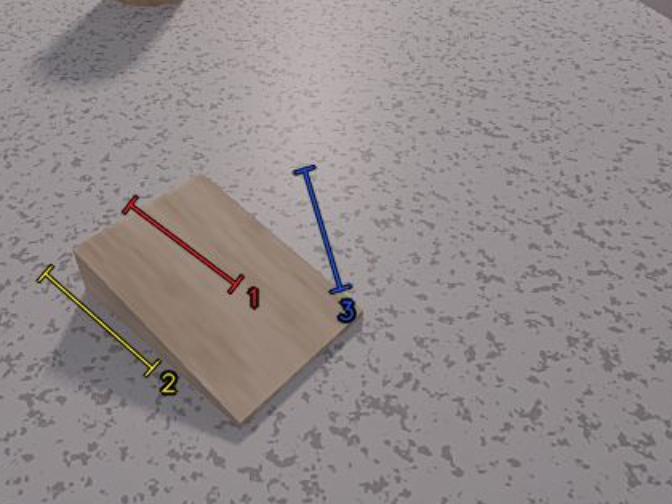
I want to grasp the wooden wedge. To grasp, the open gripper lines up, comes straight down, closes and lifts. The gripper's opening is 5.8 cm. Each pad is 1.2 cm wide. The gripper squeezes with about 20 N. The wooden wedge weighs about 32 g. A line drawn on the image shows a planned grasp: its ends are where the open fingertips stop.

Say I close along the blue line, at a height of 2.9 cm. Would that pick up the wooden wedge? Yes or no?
No
